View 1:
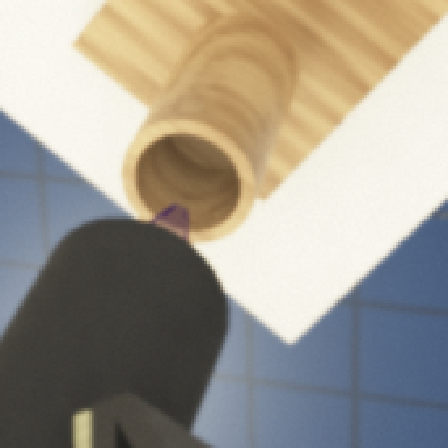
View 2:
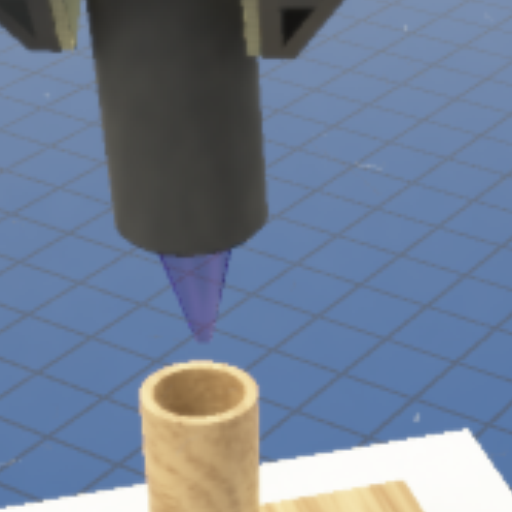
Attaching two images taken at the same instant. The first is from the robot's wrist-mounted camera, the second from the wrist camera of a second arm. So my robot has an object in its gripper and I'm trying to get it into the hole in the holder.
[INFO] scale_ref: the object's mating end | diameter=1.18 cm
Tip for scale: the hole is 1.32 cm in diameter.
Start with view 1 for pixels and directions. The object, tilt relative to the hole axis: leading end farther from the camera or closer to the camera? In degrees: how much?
3° closer
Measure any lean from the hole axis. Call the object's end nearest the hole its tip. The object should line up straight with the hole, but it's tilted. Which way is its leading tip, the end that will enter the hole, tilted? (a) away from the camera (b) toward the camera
b
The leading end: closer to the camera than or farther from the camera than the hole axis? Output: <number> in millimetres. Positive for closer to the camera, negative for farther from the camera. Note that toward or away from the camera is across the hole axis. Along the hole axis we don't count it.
1
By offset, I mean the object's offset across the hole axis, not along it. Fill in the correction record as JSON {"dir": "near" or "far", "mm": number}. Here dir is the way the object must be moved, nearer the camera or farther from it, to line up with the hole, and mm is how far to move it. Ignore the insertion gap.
{"dir": "far", "mm": 1}
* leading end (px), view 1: (177, 212)
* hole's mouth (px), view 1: (187, 182)
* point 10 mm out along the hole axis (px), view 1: (168, 223)
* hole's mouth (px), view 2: (199, 391)
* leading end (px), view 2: (203, 338)
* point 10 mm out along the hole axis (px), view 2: (195, 328)
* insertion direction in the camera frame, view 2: [-0.03, 0.76, 0.65]
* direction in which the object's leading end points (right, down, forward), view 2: [0.01, 0.75, 0.66]
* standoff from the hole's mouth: 8 mm
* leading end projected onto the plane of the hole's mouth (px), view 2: (206, 391)
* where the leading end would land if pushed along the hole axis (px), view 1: (193, 179)
